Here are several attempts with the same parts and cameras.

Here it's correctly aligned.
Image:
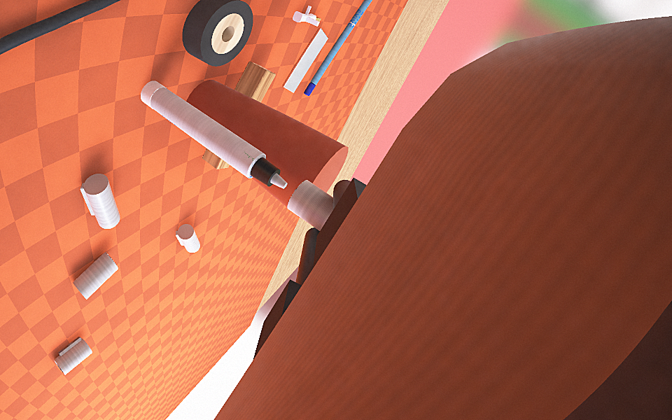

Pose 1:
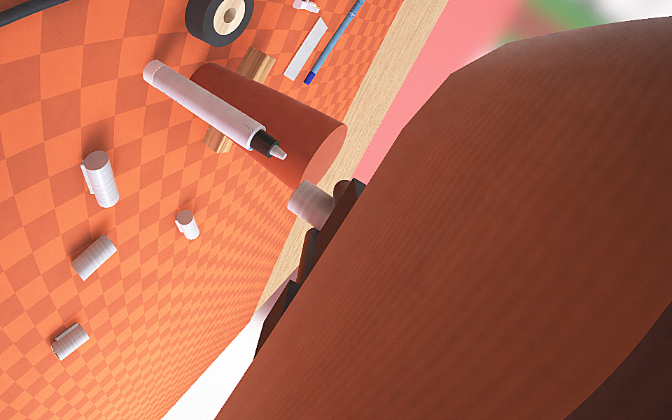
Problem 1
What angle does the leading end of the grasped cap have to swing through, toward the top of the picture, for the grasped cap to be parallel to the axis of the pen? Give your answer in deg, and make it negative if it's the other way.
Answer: 0
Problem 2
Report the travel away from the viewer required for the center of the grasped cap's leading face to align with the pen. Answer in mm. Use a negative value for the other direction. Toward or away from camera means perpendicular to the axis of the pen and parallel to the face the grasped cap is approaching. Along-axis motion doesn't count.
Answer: -1.1
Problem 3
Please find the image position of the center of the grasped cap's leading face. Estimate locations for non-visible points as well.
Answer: (297, 194)
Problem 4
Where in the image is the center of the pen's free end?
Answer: (284, 156)
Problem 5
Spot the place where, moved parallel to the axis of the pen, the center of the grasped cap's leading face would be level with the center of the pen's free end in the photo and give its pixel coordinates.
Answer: (272, 176)

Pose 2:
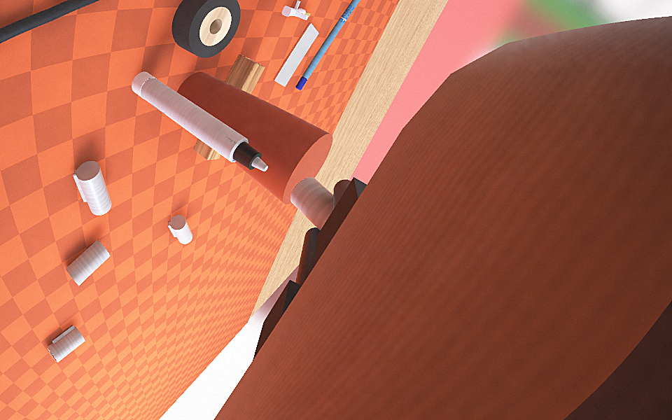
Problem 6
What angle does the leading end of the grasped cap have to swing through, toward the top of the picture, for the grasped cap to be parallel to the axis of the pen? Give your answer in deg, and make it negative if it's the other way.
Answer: -8
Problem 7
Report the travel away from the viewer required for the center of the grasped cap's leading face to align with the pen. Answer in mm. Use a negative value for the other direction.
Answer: -4.6
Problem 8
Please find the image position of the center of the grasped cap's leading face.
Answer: (303, 190)
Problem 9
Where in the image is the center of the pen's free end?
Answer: (265, 168)
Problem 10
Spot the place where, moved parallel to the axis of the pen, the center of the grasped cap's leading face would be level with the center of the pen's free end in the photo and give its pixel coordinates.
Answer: (270, 168)

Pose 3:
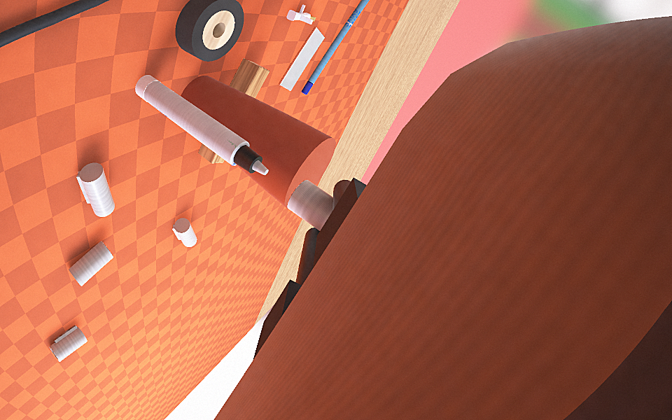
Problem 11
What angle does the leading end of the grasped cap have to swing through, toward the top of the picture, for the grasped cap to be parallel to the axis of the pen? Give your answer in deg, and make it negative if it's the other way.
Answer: 0
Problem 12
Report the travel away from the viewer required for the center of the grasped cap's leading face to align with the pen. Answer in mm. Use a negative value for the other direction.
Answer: +0.1
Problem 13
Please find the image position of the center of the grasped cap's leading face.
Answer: (297, 193)
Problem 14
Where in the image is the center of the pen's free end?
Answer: (266, 172)
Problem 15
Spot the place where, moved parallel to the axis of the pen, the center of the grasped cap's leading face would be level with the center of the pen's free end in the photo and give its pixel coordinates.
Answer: (266, 172)

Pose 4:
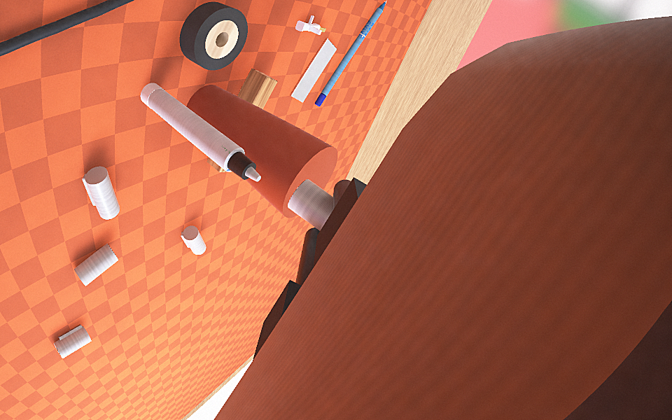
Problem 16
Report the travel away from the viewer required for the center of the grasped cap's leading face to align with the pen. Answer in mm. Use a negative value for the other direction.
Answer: -0.9
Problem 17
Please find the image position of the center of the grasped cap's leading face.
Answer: (297, 193)
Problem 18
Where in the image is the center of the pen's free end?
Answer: (258, 178)
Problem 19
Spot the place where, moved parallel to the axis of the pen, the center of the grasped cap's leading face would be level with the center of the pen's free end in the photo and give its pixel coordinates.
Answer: (266, 169)

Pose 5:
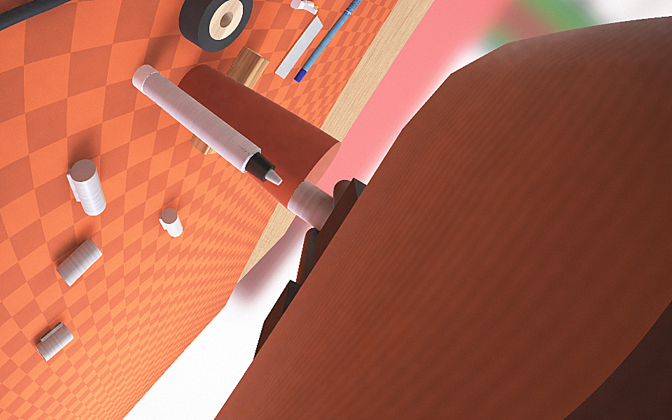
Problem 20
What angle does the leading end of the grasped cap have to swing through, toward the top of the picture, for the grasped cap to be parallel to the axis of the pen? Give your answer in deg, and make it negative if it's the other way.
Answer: +3
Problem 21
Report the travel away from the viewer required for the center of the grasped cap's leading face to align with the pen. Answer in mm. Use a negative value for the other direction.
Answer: -1.4
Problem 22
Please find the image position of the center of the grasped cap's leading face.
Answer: (297, 194)
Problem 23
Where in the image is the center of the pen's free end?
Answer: (280, 182)
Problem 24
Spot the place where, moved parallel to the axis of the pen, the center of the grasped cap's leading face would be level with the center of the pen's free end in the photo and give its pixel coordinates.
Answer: (281, 182)
